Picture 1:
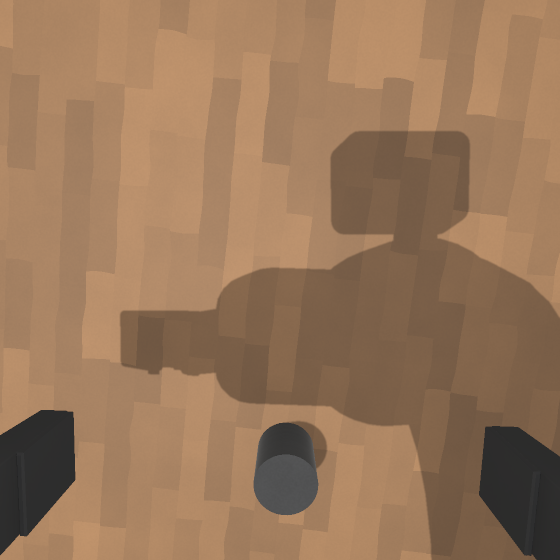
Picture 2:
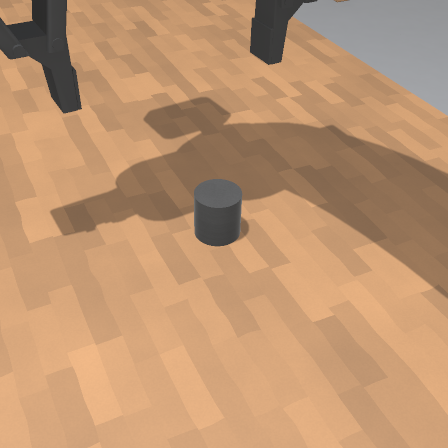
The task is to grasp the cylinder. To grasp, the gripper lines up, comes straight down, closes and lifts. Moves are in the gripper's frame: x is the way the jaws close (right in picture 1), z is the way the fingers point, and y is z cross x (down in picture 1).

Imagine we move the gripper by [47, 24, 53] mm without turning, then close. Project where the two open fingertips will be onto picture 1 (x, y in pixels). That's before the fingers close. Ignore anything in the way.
[272, 435] and [528, 445]

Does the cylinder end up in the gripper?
No
